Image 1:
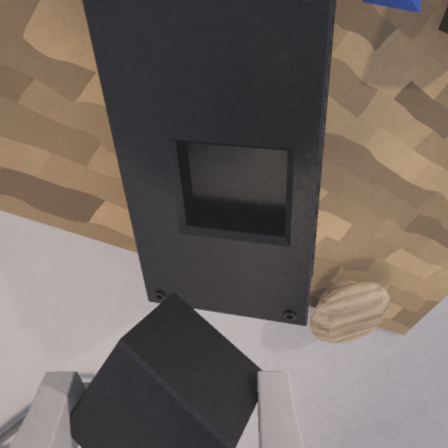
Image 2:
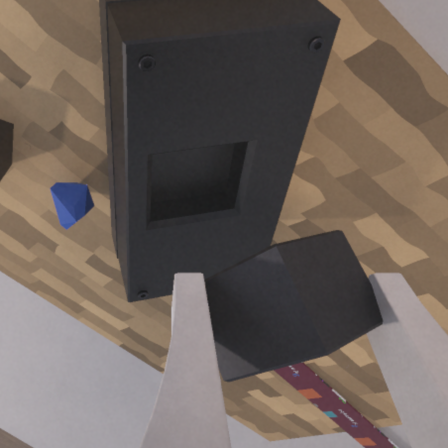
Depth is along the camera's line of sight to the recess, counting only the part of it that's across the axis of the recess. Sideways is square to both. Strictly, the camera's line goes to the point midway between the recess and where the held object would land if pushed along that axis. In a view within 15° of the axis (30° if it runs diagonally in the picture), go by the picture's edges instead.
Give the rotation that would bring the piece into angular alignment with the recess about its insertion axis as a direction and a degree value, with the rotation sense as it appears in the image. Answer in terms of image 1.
anticlockwise 29.3 deg
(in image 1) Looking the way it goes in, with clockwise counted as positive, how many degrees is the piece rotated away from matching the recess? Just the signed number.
+29.3
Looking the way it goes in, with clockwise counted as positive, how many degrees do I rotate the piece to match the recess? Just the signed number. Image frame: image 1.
-29.3
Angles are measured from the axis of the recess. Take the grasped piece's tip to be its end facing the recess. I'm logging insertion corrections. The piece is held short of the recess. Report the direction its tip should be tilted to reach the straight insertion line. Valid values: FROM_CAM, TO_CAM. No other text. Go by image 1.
TO_CAM
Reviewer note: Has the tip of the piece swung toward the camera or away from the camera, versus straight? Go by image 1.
The tip has swung 20.6° away from the camera.
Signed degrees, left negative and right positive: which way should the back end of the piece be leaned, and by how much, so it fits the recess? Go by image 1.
+15.2°
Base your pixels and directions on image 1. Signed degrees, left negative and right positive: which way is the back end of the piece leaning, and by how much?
-15.2°
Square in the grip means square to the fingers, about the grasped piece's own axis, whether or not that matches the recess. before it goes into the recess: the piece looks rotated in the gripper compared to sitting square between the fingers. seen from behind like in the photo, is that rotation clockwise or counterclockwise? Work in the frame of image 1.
clockwise
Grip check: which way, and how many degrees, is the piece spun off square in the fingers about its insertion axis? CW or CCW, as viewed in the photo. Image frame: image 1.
CW 35.7°
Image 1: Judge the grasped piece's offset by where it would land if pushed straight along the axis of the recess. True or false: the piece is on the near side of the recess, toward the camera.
False
